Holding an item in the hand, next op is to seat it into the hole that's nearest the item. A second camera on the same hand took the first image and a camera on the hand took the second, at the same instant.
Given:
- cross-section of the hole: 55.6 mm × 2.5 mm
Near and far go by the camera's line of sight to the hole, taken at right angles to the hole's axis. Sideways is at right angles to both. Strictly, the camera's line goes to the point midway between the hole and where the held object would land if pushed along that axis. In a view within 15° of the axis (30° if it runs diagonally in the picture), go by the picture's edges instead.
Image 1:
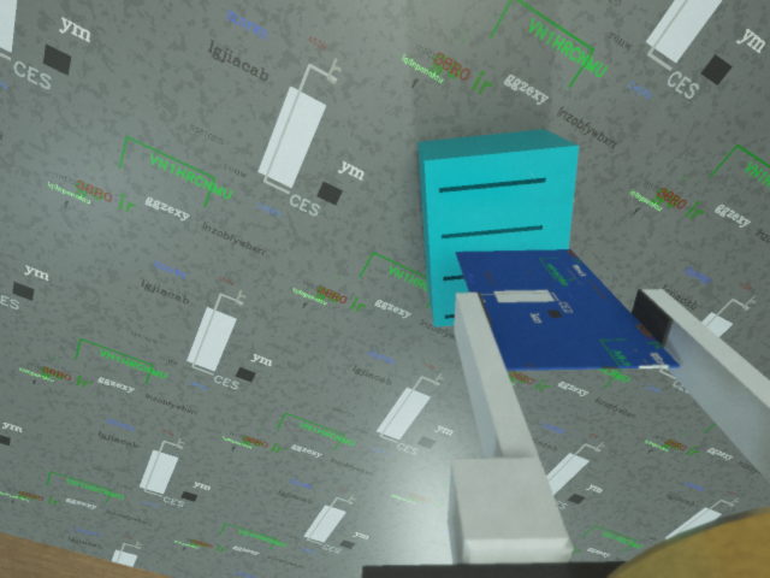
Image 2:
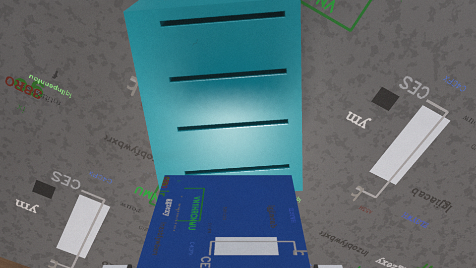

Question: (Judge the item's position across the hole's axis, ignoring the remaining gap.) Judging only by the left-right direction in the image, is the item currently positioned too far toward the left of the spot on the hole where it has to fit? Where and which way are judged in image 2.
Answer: Yes

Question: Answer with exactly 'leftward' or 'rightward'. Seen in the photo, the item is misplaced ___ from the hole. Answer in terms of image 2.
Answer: leftward

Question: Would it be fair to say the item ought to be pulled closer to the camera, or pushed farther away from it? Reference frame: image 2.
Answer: pulled

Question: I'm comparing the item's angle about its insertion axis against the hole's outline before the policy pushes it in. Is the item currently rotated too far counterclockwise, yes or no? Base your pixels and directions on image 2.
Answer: No.
